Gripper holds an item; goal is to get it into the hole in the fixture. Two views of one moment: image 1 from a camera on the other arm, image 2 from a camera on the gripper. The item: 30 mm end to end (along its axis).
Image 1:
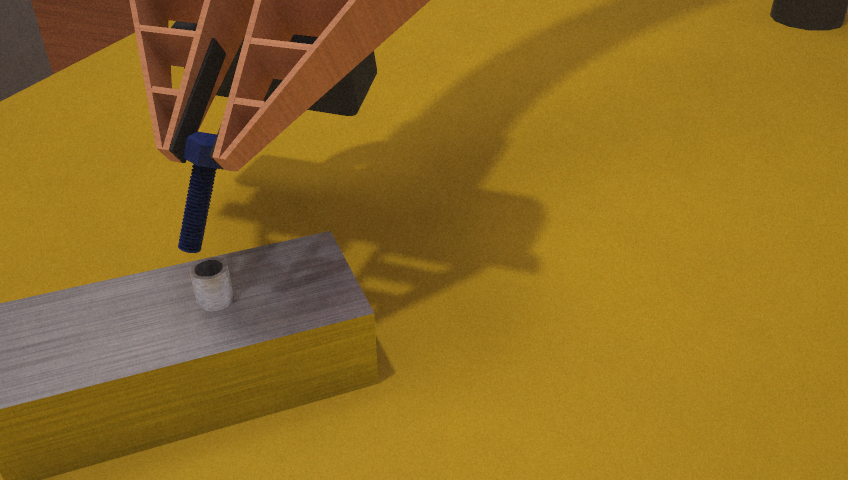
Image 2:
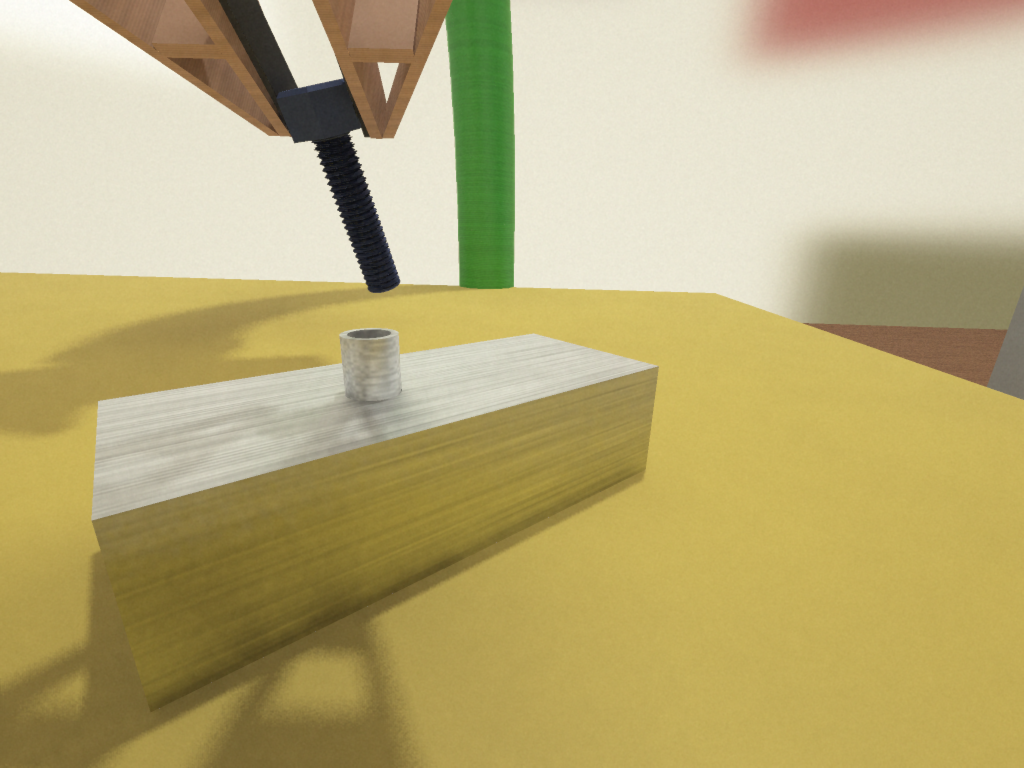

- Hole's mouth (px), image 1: (208, 268)
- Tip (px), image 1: (189, 248)
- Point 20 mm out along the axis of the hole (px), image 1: (195, 204)
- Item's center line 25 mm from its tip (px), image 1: (206, 157)
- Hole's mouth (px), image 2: (369, 333)
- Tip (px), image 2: (384, 285)
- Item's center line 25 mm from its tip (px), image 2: (327, 125)
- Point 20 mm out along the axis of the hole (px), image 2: (360, 211)
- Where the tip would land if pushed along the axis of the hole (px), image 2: (387, 330)
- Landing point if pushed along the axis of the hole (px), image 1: (194, 273)
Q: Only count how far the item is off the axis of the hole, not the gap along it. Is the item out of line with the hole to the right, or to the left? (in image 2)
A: right
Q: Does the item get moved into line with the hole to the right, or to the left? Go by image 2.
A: left
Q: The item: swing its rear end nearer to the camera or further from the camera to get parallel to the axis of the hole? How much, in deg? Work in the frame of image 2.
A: Further, 15.0°
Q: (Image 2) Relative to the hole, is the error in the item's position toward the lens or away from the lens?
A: Away from the lens
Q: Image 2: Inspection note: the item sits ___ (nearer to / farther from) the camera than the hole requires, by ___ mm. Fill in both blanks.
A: Farther from, 2.2 mm
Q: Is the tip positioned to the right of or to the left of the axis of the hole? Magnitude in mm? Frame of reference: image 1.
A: Left, 3.7 mm
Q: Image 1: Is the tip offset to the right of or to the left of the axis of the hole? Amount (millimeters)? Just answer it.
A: Left, 3.7 mm
